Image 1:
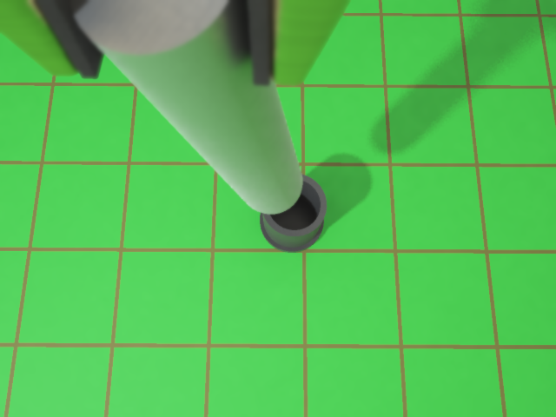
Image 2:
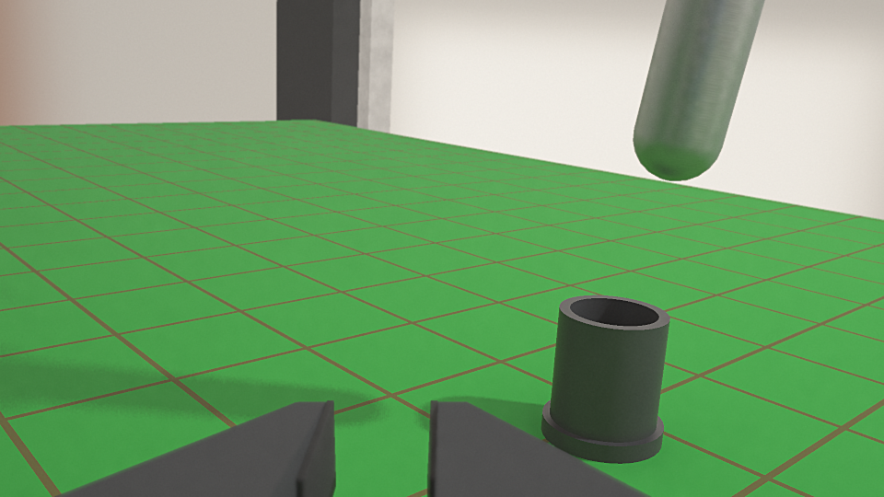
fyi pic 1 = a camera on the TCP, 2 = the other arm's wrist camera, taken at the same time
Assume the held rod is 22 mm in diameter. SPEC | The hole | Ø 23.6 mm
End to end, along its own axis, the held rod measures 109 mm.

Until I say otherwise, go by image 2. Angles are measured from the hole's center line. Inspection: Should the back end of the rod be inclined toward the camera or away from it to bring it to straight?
The back end should be inclined 3° away from the camera.

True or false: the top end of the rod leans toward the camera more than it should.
True

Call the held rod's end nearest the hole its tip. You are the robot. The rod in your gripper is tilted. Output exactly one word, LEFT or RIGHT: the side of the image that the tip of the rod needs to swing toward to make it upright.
RIGHT

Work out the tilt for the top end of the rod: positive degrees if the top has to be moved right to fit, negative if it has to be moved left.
-8°

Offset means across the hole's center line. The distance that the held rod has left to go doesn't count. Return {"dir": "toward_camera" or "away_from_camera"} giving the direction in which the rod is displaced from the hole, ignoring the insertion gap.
{"dir": "toward_camera"}

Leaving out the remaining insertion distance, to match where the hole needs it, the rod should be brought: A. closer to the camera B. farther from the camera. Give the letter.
B

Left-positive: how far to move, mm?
9.4 mm

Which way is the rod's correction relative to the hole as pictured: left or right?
Left
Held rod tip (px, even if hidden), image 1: [275, 189]
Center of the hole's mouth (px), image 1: [294, 204]
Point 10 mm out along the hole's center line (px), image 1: [295, 198]
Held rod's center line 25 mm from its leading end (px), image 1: [263, 170]
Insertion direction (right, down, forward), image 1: [0.00, 0.24, 0.97]
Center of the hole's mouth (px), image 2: [614, 311]
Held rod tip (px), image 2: [666, 179]
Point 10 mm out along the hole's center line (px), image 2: [617, 275]
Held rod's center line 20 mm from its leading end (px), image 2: [687, 100]
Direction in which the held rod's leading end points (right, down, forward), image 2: [-0.17, 0.93, 0.31]
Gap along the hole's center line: 37.0 mm
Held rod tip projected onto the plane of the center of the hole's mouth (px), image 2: [649, 317]
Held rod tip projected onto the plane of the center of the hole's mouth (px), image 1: [275, 213]
